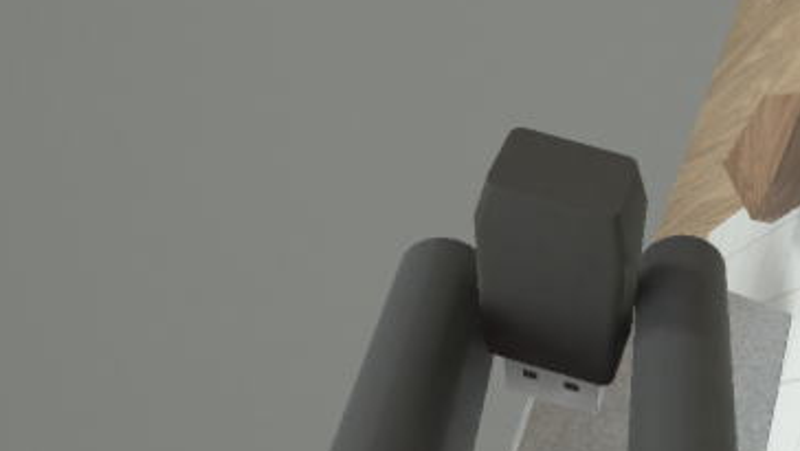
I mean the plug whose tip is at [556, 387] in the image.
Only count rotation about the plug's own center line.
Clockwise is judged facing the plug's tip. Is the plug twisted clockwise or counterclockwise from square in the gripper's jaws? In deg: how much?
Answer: 15° counterclockwise
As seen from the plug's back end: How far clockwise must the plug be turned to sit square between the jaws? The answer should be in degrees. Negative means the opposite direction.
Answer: -15
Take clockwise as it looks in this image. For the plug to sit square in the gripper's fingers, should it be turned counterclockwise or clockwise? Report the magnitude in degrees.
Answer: 15° counterclockwise
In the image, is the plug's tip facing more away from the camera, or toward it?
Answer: away
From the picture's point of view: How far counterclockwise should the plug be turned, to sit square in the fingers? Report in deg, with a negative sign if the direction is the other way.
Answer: 15
